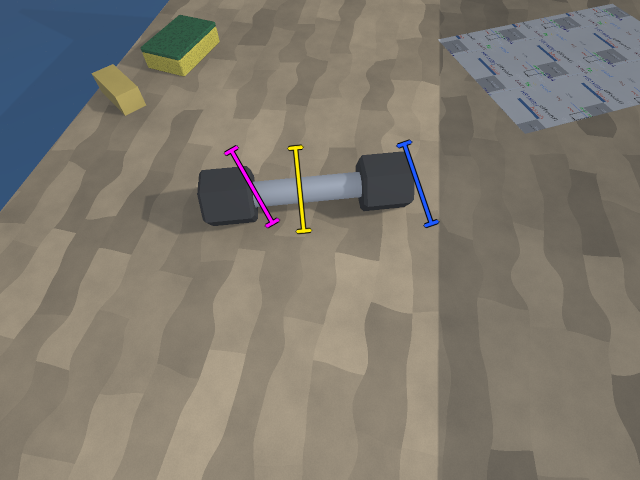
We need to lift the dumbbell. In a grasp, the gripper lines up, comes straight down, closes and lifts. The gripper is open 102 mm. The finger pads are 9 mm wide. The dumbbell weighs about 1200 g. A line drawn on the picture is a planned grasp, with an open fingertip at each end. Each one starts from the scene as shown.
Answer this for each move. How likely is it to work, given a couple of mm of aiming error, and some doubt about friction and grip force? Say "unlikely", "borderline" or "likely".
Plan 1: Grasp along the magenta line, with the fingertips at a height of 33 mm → unlikely
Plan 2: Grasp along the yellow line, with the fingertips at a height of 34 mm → unlikely
